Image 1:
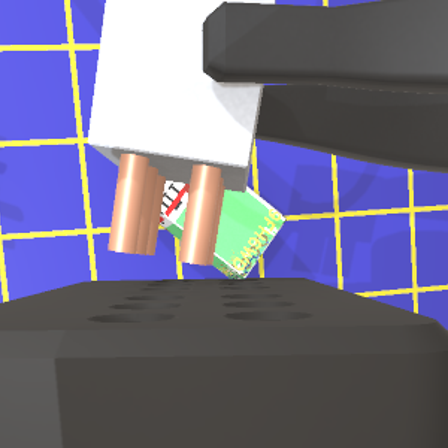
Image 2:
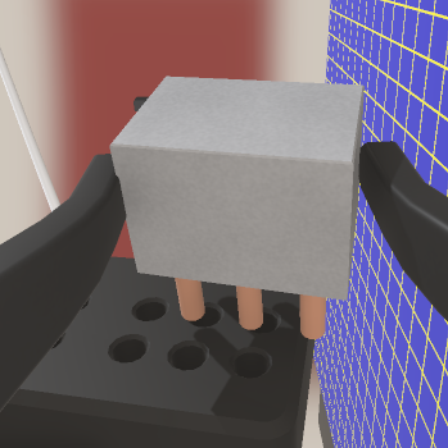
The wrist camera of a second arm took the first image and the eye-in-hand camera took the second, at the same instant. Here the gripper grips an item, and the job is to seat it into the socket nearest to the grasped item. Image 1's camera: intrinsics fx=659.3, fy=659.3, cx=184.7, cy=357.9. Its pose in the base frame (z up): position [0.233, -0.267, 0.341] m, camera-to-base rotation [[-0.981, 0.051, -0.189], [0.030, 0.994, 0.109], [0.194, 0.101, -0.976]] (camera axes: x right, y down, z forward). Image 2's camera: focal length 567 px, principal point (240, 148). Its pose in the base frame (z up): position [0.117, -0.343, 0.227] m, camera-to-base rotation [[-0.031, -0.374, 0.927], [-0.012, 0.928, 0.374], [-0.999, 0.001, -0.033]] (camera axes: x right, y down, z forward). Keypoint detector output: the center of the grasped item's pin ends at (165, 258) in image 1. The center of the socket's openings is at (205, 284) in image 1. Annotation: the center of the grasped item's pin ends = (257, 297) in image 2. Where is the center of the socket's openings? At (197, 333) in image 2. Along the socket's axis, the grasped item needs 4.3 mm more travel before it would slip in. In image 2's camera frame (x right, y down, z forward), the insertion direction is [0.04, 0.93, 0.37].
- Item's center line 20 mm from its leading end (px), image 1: (181, 147)
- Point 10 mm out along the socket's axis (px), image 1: (204, 223)
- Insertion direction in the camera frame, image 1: [0.02, 0.99, 0.16]
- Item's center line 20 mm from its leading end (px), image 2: (252, 221)
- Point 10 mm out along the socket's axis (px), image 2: (193, 291)
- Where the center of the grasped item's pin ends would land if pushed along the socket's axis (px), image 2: (258, 314)
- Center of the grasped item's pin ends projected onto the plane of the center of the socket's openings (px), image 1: (165, 281)
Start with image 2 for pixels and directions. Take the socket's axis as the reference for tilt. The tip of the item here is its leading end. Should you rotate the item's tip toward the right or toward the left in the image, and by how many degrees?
Toward the left, 2°
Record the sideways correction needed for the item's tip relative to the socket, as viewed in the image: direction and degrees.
Left, 2°
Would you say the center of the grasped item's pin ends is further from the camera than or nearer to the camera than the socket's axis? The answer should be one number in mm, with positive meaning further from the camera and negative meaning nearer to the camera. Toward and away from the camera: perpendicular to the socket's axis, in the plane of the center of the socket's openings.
4.3
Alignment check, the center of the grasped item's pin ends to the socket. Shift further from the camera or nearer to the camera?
Nearer
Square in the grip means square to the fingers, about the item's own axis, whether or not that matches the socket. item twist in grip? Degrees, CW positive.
+15°
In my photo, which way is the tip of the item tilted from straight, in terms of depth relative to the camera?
Away from the camera
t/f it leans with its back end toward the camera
true
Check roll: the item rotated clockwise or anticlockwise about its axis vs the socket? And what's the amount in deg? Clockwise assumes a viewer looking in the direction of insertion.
3 degrees clockwise
